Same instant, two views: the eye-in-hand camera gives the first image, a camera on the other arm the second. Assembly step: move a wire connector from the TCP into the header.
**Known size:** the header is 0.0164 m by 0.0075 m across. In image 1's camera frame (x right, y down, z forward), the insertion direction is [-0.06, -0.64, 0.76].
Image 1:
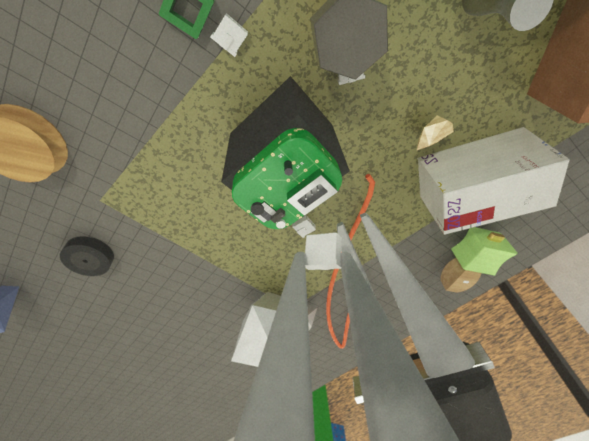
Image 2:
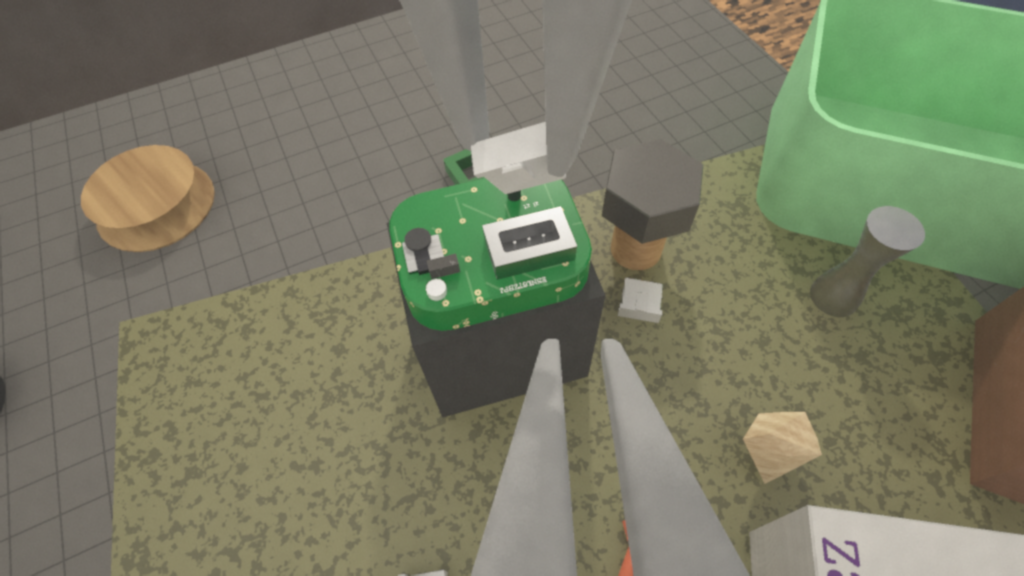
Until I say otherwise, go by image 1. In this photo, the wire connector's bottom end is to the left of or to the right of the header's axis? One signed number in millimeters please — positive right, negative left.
1.9

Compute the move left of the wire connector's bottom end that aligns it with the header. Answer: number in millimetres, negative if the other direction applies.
1.9

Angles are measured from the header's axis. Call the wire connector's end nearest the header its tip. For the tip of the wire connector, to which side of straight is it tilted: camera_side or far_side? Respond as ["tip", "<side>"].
["tip", "camera_side"]

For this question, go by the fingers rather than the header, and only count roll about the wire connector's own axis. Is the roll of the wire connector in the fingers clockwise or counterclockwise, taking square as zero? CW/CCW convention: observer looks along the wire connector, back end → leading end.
Counterclockwise

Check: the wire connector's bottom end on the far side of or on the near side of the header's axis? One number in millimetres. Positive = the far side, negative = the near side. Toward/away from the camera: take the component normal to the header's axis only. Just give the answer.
2.8

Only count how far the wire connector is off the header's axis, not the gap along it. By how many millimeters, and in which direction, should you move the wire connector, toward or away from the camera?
2.8 mm toward the camera

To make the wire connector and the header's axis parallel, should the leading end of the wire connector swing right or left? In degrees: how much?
Left, 14°

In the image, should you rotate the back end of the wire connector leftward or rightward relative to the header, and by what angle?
Rightward, 14°

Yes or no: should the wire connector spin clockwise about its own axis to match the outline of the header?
No
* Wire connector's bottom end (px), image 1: (323, 236)
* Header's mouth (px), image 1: (312, 196)
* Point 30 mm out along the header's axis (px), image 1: (319, 233)
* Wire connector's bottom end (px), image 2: (533, 173)
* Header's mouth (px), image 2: (529, 235)
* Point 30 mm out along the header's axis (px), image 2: (528, 160)
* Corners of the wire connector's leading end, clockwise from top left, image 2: (500, 168), (562, 151), (566, 178), (504, 194)
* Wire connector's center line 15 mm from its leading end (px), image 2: (509, 148)
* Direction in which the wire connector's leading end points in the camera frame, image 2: [0.35, 0.17, 0.92]
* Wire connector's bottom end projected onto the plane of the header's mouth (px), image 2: (533, 245)
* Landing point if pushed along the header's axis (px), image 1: (316, 199)

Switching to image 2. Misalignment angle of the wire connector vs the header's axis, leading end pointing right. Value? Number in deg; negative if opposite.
20

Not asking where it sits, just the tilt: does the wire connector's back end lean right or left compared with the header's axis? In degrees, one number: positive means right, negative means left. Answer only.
-20

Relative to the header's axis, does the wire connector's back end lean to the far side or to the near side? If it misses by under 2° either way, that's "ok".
Near side

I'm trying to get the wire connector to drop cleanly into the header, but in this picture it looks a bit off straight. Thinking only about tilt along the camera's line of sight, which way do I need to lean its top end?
Away from the camera
